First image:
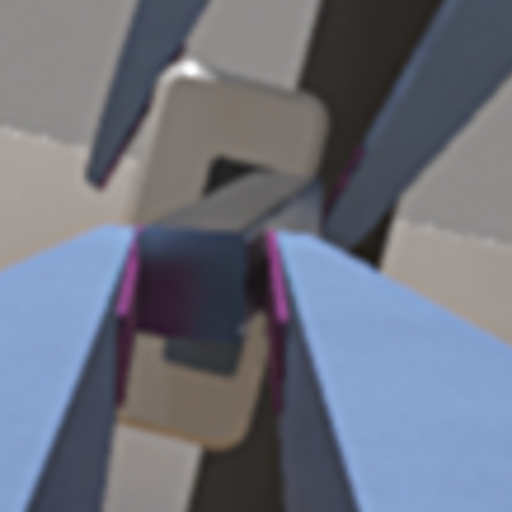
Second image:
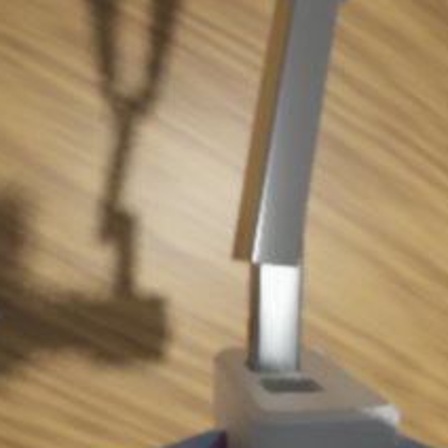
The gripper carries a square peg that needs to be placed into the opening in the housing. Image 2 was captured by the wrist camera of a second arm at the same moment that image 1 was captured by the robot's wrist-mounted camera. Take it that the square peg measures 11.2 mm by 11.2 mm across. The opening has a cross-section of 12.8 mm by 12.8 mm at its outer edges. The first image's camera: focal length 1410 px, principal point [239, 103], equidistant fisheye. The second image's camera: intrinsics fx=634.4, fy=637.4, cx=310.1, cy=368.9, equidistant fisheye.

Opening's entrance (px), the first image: [238, 198]
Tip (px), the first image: [284, 208]
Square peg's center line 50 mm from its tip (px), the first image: [233, 249]
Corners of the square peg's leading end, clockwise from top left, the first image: [250, 170], [322, 174], [319, 247], [247, 242]
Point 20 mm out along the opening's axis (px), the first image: [239, 202]
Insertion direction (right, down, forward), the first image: [-0.01, 0.03, 1.00]
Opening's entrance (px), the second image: [290, 385]
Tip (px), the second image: [263, 263]
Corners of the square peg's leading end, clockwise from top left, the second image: [228, 259], [249, 259], [300, 268], [276, 267]
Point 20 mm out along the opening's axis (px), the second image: [294, 292]
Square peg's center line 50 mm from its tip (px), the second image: [300, 38]
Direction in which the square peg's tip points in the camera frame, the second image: [-0.15, 0.98, 0.10]
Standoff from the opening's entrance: 26.0 mm
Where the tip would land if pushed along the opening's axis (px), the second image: [260, 387]
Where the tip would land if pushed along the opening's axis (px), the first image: [279, 202]
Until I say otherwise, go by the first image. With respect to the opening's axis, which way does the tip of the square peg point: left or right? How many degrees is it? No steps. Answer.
Right, 9°
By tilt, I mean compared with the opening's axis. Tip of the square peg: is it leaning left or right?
Right.
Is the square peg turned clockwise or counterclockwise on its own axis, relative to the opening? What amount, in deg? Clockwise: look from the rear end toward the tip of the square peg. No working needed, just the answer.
Counterclockwise, 12°
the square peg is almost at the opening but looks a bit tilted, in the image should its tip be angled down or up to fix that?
its tip should be angled down.
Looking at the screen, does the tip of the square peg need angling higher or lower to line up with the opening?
Lower
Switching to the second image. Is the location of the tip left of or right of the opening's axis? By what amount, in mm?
Left, 6.5 mm
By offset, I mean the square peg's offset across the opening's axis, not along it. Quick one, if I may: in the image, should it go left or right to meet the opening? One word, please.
right
